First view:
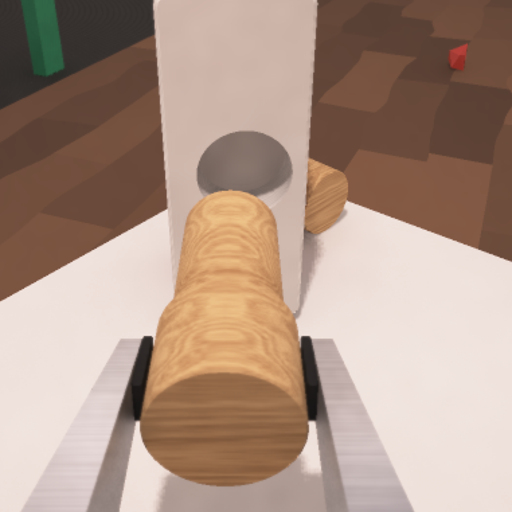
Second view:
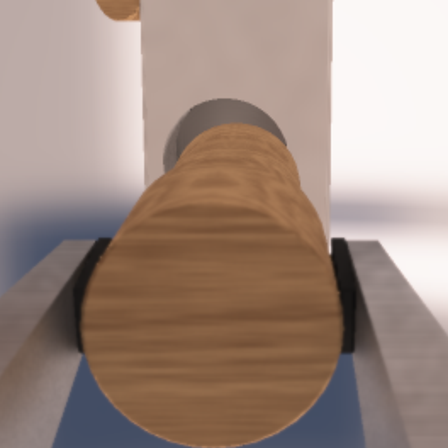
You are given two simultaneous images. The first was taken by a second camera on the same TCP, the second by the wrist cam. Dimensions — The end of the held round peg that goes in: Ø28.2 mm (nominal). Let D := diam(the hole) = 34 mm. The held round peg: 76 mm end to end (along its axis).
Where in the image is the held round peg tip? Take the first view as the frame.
(231, 231)
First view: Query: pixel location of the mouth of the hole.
(244, 175)
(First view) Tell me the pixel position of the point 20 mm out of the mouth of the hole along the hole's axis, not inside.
(249, 203)
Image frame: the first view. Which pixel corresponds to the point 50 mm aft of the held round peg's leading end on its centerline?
(227, 342)
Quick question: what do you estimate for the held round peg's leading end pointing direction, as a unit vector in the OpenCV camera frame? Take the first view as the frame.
[0.00, -0.49, 0.87]
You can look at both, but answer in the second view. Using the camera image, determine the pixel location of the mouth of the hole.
(225, 161)
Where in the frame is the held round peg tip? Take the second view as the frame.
(236, 185)
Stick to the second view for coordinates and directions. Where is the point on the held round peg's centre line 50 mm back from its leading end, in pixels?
(223, 261)
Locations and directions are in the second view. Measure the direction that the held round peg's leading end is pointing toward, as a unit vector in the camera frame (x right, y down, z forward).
[0.00, -0.19, 0.98]
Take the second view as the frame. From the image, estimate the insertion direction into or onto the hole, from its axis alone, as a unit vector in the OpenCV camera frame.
[0.07, -0.16, 0.98]
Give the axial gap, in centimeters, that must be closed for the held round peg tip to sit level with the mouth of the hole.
3.4 cm
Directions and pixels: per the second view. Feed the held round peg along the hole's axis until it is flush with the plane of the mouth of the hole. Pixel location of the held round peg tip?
(251, 157)
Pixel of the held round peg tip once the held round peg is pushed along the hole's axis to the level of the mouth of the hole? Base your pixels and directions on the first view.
(225, 179)
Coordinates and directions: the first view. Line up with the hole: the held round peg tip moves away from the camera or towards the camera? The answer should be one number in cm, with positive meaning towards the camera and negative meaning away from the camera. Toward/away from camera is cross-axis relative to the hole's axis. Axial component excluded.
+0.1
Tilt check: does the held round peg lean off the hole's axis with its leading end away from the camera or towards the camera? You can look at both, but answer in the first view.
away
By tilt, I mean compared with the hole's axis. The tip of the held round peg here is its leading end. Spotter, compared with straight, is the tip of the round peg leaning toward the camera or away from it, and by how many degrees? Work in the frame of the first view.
Away from the camera, 2°
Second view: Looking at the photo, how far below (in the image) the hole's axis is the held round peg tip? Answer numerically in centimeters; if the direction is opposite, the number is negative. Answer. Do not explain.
-0.1
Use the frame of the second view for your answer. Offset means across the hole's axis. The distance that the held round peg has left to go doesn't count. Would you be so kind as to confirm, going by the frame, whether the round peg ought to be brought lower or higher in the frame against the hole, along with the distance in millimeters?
Lower, 1 mm
